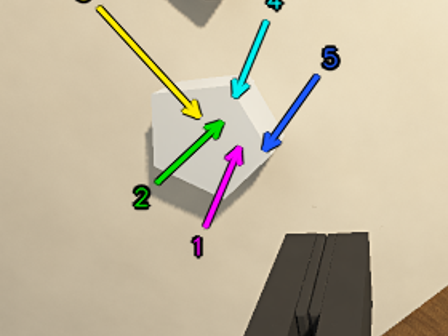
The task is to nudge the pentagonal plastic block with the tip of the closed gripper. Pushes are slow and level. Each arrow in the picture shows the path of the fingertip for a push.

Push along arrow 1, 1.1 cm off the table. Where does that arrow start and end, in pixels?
From (206, 225) to (238, 148)

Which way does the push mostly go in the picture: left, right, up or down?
up

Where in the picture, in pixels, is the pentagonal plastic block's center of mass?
(217, 132)

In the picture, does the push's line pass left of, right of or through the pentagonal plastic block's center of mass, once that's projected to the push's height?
Right of it

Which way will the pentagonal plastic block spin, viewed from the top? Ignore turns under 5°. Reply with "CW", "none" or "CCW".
CCW
